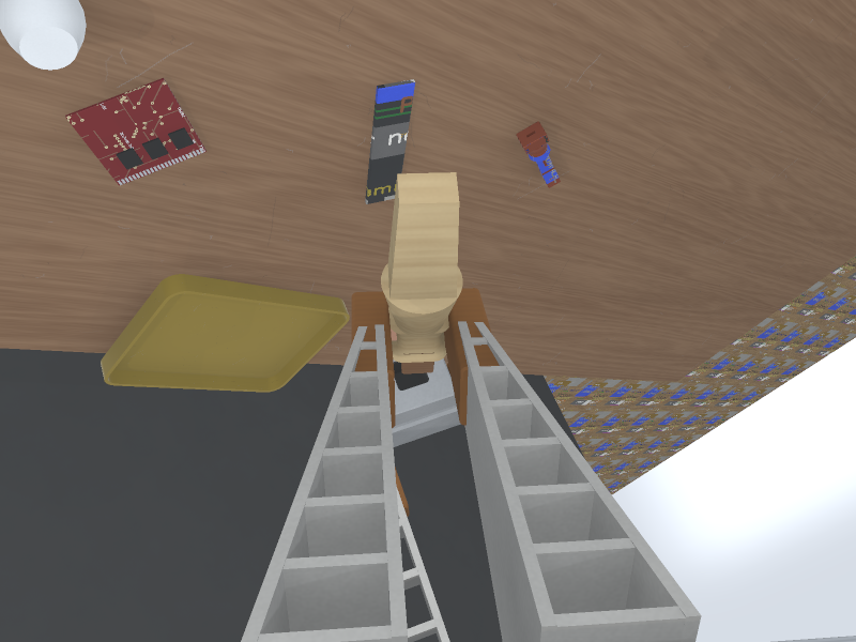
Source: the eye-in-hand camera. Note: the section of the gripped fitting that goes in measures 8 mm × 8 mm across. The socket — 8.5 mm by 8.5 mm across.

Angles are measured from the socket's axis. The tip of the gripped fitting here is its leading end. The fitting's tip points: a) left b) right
a
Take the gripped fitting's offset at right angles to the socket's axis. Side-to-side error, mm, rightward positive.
2 mm
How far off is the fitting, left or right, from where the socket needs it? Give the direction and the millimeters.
2 mm right
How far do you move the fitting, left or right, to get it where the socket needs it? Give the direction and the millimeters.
2 mm left
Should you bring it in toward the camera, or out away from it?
Out away from it
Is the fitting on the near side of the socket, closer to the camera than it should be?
Yes
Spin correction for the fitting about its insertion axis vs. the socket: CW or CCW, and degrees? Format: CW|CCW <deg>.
CCW 16
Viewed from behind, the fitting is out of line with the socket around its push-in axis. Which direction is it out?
Clockwise
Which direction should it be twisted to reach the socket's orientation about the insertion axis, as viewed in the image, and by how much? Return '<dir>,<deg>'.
counterclockwise,16
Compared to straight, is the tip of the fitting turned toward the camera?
Yes
